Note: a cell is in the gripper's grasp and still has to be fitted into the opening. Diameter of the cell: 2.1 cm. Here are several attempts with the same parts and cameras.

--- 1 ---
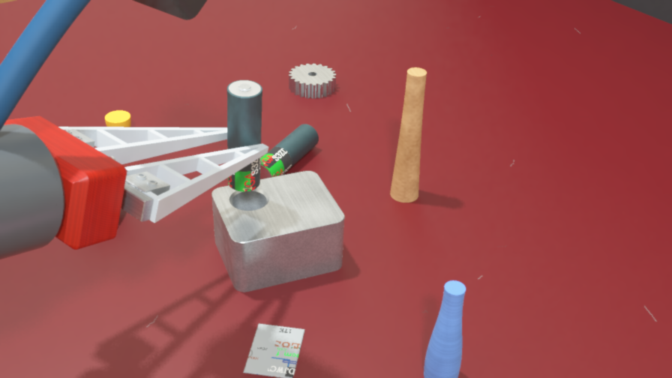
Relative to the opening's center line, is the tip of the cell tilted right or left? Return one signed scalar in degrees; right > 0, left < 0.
-2
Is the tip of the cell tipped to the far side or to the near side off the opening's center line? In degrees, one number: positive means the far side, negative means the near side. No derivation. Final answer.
+2
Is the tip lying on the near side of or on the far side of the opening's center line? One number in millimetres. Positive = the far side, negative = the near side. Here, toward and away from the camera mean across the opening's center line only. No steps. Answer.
-3.4
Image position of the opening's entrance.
[249, 198]
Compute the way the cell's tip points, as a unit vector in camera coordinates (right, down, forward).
[-0.08, 0.79, 0.61]

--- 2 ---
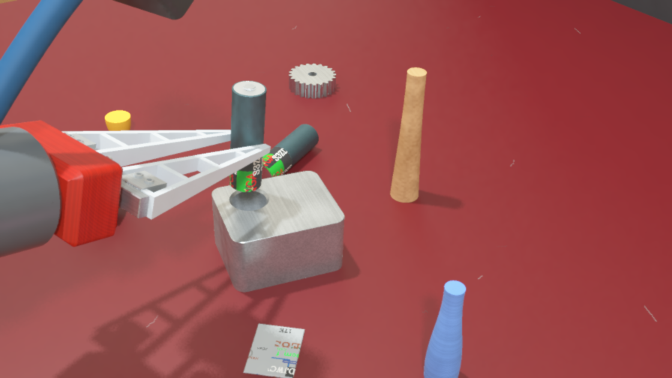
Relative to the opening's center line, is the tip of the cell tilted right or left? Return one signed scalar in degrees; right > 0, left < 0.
-4
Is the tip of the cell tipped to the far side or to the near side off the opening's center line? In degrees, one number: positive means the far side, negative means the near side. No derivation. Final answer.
0
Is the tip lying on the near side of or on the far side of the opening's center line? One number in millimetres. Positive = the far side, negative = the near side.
+1.7
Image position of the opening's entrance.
[249, 198]
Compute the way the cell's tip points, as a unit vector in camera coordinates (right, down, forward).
[-0.10, 0.82, 0.56]

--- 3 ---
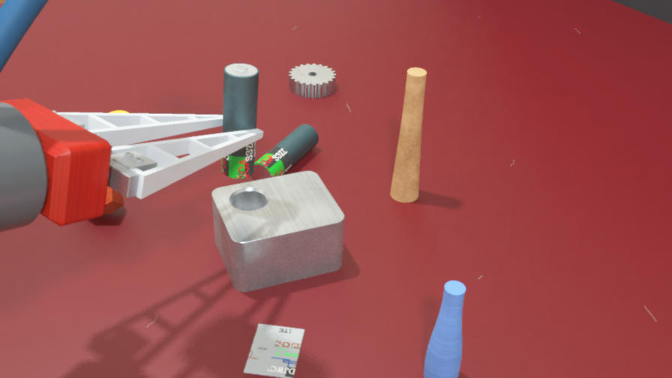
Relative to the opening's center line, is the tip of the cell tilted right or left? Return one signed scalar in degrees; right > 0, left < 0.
-4
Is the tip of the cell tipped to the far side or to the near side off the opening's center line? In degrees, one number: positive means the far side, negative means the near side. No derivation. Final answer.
-3
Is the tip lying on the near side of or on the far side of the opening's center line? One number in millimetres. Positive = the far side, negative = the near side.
-2.1
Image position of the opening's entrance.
[249, 198]
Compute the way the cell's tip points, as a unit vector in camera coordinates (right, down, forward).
[-0.10, 0.85, 0.52]

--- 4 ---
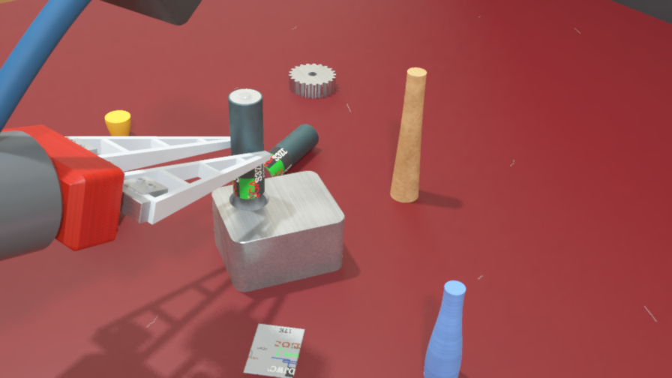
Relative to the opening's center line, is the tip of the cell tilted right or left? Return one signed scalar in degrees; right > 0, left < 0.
0
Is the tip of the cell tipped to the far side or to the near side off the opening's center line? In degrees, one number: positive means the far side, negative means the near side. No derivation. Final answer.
0
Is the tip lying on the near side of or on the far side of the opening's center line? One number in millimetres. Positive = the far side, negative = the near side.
0.0
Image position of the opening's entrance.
[249, 198]
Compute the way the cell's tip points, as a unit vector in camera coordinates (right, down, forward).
[-0.04, 0.81, 0.58]

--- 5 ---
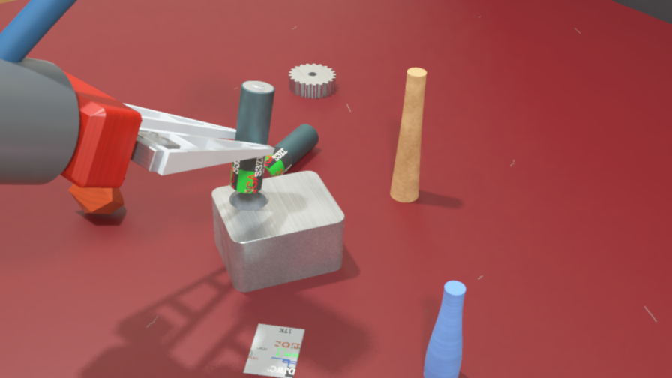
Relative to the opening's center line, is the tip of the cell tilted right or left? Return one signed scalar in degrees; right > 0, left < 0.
-8
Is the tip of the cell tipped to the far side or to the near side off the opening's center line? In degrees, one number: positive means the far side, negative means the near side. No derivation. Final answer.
-7
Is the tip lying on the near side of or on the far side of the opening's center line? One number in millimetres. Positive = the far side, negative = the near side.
-0.1
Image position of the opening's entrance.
[249, 198]
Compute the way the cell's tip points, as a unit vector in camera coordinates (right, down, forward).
[-0.17, 0.87, 0.46]

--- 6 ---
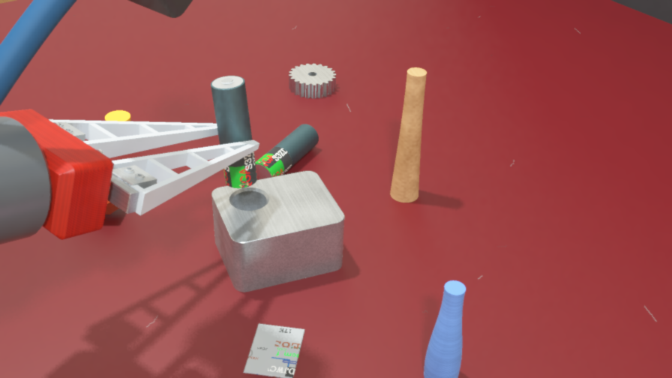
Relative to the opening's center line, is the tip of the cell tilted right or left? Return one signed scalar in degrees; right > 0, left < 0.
+5
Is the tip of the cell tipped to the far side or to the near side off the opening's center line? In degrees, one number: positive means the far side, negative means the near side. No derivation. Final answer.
-5
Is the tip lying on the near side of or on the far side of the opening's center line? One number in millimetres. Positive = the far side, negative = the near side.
+2.9
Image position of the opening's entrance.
[249, 198]
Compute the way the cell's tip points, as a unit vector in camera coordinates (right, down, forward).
[0.06, 0.85, 0.52]

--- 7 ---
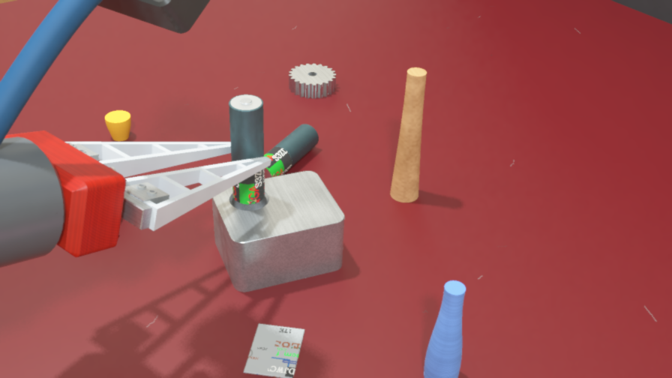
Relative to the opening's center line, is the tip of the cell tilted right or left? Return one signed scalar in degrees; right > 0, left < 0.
0
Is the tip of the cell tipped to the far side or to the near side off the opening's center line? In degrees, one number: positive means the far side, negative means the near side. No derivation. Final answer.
0
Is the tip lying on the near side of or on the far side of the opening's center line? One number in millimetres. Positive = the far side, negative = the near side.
-0.3
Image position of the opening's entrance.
[249, 198]
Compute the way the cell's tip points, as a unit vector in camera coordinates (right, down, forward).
[-0.04, 0.81, 0.58]

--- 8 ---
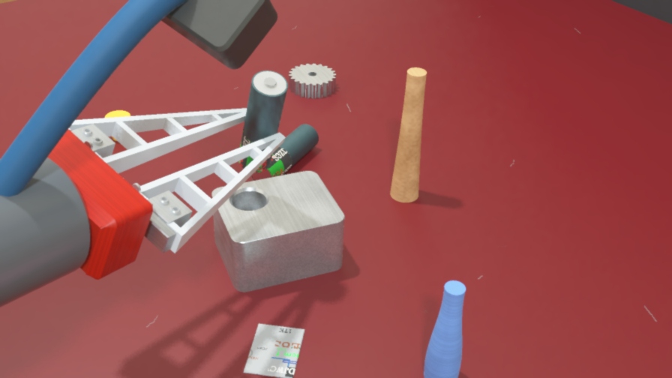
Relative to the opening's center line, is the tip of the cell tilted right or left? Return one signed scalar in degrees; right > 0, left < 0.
-8
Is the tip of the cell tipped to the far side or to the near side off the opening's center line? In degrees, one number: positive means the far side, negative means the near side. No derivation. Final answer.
+17
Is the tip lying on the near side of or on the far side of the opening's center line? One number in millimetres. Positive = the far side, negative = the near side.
-0.9
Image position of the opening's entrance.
[249, 198]
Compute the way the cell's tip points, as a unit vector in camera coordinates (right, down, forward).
[-0.21, 0.60, 0.77]
